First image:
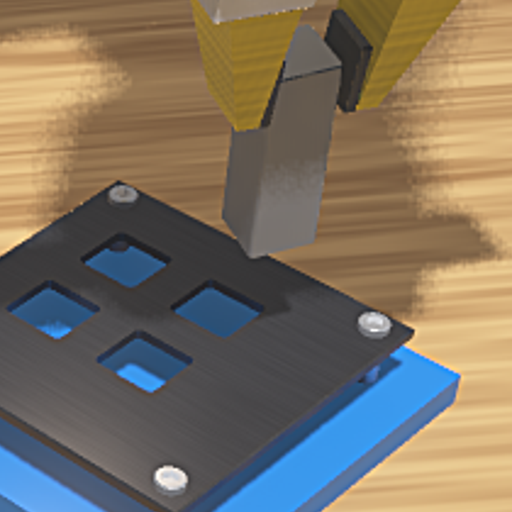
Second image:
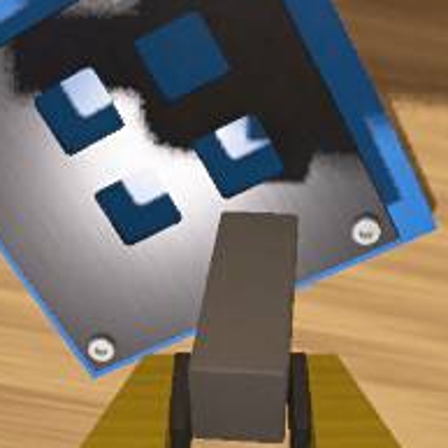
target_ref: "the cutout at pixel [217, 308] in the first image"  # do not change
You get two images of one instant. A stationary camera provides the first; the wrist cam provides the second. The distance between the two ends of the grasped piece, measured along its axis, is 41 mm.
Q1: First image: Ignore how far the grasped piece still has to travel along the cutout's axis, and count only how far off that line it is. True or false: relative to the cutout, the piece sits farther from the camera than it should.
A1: False
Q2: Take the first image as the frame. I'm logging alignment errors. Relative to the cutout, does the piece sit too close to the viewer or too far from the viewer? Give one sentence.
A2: It sits too close to the viewer.
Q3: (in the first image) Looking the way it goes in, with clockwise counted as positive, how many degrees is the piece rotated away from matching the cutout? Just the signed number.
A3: +28
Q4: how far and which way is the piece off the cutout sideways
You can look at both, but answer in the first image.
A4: 6.8 mm right
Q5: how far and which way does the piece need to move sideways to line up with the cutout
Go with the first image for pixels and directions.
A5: 6.8 mm left
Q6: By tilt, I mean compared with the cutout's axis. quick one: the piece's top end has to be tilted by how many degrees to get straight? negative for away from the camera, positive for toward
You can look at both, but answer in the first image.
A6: -6°
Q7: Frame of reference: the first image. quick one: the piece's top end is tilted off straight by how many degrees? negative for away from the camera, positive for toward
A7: +6°
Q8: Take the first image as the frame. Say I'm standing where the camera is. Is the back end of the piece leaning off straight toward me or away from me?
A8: Toward
